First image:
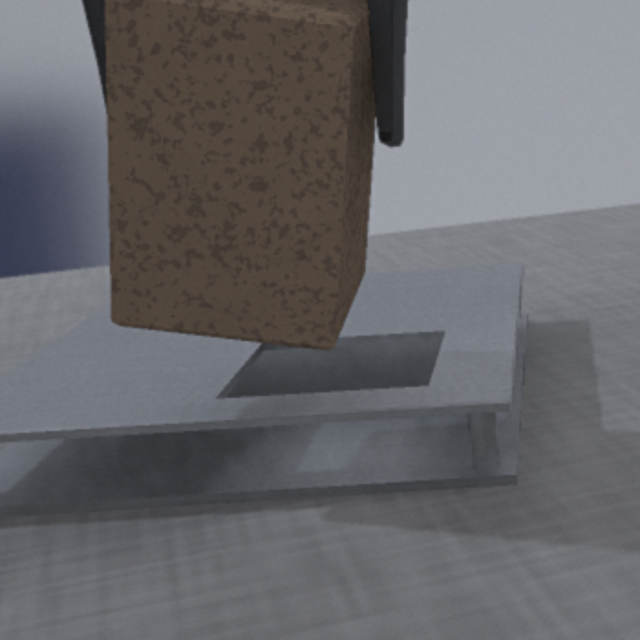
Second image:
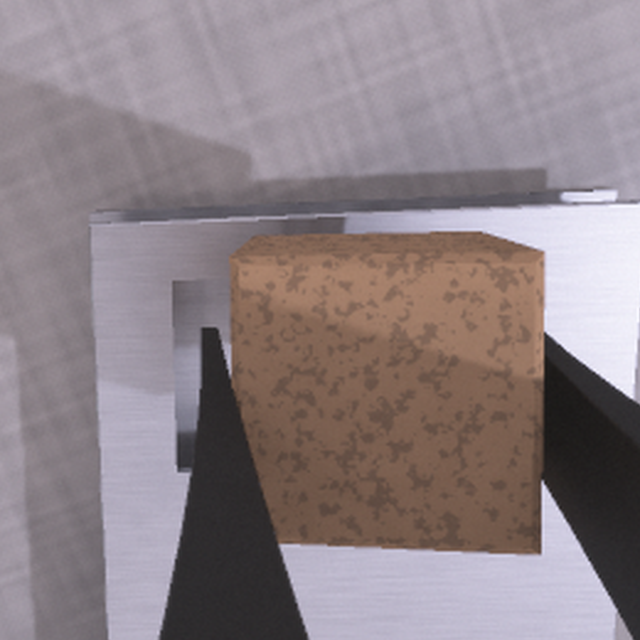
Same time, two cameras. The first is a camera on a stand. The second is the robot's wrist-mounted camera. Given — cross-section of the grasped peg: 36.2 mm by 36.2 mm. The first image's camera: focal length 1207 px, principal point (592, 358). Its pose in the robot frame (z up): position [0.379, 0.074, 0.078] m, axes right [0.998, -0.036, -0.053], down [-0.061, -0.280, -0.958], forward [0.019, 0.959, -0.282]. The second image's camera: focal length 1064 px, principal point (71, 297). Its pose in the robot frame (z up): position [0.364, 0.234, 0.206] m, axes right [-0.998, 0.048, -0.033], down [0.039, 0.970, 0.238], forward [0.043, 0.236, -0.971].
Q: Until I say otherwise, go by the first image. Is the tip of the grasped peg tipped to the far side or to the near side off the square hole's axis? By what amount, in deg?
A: far side, 10°
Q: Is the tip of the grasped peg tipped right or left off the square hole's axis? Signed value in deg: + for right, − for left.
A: -9
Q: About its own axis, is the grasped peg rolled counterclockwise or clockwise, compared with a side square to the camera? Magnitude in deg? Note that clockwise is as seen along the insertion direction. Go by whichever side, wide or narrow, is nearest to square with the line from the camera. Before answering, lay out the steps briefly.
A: Across its tip, its midline runs from (152, 289) to (343, 312)
Square to the camera, that would run from (148, 297) to (344, 305)
So it's rolled about 12° clockwise
Final answer: clockwise, 12°
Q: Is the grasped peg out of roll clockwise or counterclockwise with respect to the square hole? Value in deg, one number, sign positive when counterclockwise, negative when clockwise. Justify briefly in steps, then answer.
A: Across its tip, its midline runs from (152, 289) to (343, 312)
Matched to the square hole, that would run from (152, 289) to (343, 312)
So it's rolled about 0°
Final answer: 0
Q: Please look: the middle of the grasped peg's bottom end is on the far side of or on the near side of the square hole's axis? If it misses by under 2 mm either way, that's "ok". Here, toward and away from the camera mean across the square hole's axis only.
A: near side
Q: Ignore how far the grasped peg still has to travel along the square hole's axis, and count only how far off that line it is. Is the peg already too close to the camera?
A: Yes
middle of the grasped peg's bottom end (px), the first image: (248, 301)
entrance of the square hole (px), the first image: (339, 362)
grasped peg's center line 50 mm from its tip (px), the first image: (257, 15)
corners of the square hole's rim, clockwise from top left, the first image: (263, 341), (445, 330), (428, 385), (214, 399)
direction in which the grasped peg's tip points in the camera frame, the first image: [-0.14, 0.90, 0.40]
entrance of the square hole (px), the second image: (275, 375)
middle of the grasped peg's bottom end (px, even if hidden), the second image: (364, 339)
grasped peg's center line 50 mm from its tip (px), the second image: (380, 397)
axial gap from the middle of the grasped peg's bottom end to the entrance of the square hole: 15.3 mm
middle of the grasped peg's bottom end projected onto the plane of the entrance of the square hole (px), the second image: (344, 316)
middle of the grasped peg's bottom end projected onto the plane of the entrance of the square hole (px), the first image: (259, 383)
